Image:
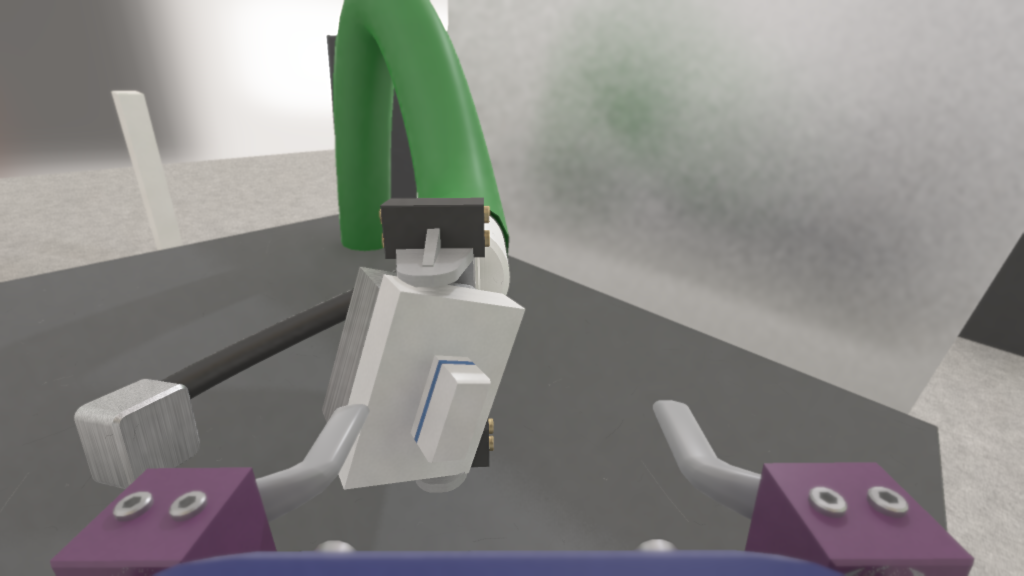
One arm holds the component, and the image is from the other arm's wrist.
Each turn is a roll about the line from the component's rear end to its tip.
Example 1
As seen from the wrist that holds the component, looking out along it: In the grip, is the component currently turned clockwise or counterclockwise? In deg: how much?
19 degrees counterclockwise
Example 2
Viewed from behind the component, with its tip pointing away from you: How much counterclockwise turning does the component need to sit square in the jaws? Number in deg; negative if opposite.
-19
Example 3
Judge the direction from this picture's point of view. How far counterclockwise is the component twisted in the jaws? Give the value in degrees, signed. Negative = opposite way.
-19
